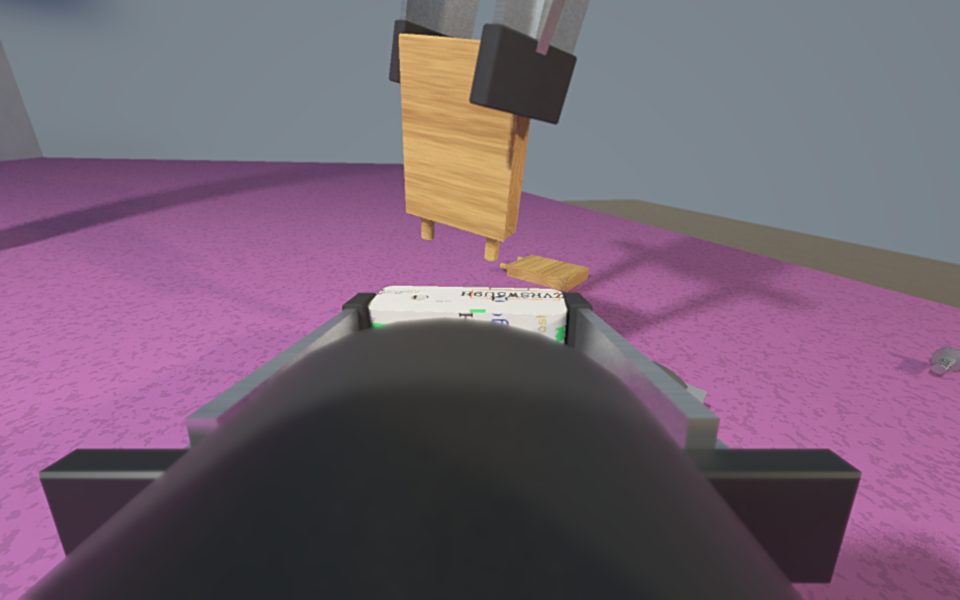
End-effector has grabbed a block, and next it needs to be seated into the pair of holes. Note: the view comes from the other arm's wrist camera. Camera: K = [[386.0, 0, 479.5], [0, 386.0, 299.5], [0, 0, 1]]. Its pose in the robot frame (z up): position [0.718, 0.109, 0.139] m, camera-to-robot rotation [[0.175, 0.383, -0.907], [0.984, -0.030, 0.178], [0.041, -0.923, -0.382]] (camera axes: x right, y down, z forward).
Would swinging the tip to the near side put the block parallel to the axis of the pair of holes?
yes

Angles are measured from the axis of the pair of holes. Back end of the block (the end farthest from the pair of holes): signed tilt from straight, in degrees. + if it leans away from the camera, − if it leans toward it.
-12°

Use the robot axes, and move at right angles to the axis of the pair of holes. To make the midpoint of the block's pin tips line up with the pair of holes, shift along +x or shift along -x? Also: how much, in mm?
+x, 17 mm

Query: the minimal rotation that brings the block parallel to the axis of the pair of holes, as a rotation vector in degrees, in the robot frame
[2, -12, -1]

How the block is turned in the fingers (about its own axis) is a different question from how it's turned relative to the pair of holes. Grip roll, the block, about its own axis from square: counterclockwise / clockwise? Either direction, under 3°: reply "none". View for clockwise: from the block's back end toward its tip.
counterclockwise

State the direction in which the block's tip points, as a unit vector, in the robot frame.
[-0.21, 0.01, -0.98]

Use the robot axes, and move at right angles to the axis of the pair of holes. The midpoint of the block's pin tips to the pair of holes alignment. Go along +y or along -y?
-y

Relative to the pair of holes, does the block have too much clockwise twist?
Yes.

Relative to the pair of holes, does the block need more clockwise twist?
No.

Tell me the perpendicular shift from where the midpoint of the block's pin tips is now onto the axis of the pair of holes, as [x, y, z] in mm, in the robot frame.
[16.8, -2.2, 0.0]

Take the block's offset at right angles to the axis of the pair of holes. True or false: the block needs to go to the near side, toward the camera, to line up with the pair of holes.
True

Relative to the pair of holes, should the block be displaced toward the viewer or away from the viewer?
Toward the viewer
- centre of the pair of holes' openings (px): x=459, y=297
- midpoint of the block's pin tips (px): x=458, y=248
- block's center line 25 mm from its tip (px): x=461, y=179
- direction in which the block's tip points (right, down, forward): [-0.07, 0.82, 0.56]
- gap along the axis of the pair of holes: 12 mm
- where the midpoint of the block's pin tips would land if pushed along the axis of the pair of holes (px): x=459, y=280
